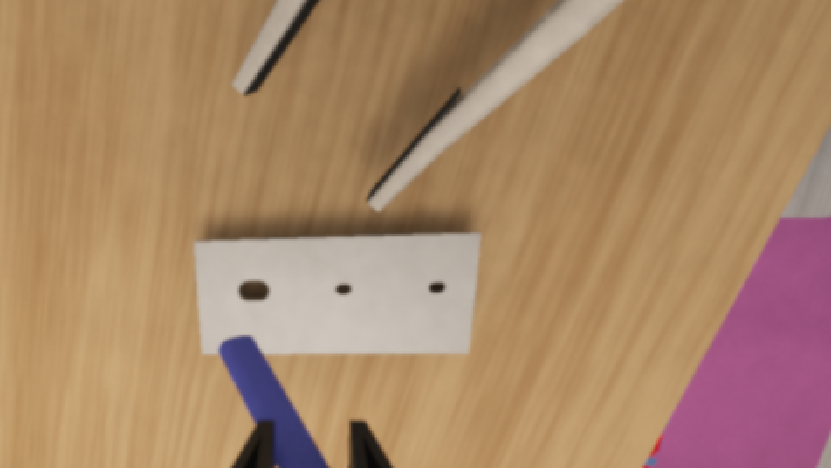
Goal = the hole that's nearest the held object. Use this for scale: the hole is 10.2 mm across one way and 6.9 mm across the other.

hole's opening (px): (253, 291)
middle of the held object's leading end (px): (236, 346)
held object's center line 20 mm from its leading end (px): (263, 394)
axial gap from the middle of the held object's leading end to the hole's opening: 55 mm
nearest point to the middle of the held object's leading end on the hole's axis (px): (232, 350)
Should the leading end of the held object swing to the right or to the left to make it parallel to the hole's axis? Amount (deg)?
28 degrees right
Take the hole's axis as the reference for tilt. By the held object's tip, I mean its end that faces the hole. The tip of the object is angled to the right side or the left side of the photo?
It is angled to the left side.
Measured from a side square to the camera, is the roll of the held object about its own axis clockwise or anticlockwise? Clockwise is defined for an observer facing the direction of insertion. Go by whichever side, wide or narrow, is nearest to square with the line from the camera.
clockwise
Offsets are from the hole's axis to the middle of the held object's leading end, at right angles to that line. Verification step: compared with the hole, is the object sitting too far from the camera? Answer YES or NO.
NO
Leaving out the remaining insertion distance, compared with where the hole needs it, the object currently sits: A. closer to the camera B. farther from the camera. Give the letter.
A
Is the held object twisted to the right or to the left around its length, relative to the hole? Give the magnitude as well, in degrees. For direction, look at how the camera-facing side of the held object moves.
0 degrees
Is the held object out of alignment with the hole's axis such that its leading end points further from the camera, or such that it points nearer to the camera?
nearer
